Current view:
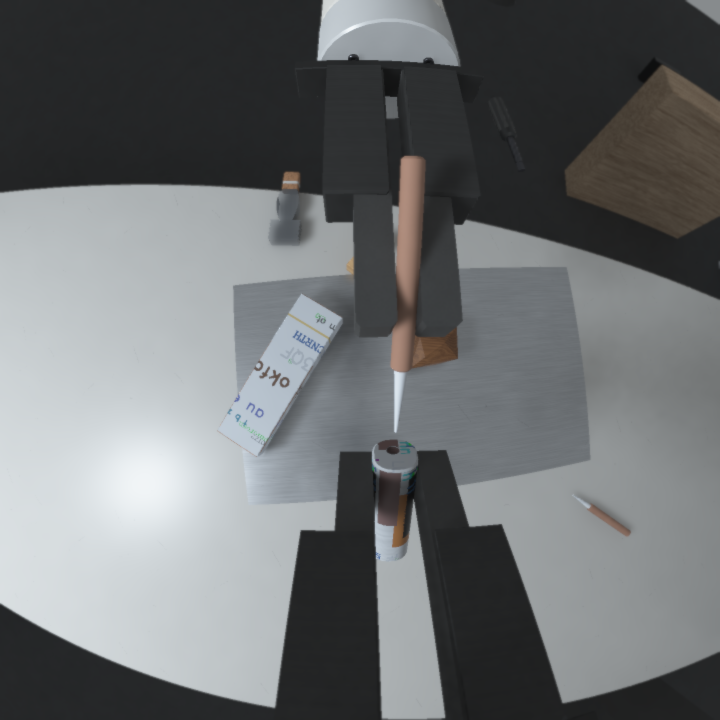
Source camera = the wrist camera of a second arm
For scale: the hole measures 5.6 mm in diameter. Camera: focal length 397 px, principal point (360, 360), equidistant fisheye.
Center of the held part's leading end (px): (395, 431)
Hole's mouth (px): (392, 450)
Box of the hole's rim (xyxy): [386, 446, 399, 454]
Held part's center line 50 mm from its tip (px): (405, 308)
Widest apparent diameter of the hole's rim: 13 px
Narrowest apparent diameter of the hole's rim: 8 px
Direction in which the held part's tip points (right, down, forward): [-0.03, 0.92, 0.38]
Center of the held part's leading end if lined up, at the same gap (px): (394, 428)
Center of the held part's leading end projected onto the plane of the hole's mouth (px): (394, 453)
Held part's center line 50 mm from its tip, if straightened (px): (402, 310)

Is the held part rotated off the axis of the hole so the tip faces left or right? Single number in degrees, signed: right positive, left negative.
-1

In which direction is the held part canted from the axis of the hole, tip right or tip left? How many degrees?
Left, 1 degree

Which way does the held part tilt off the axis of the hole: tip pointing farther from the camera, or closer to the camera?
Closer

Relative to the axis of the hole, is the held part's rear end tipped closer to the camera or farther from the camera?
Farther

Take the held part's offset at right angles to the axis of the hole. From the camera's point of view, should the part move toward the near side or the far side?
Toward the far side.

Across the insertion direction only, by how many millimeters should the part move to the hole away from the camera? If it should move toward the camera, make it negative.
+2.2 mm
